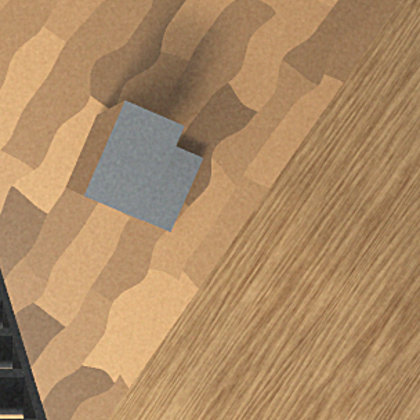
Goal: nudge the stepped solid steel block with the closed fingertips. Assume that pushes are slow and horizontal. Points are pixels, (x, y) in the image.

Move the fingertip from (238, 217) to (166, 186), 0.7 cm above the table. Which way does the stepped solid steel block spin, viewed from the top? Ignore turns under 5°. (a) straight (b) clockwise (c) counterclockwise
a

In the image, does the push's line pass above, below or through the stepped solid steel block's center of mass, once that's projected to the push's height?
Through it

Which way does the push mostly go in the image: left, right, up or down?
left
